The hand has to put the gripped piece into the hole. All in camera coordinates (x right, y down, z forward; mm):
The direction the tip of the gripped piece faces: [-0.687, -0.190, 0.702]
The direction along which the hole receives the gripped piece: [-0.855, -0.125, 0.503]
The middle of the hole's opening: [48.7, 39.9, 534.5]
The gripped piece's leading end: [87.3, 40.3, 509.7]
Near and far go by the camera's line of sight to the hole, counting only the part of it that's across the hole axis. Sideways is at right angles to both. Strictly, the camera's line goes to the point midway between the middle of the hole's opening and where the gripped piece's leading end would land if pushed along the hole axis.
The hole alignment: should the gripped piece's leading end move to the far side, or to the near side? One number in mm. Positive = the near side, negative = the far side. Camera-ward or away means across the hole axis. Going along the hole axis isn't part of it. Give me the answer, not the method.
-2.5
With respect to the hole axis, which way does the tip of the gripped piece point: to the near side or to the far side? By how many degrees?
Far side, 14°
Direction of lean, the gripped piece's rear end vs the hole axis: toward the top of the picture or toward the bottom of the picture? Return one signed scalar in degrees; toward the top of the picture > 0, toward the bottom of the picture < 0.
-6
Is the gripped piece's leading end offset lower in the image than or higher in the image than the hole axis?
Higher
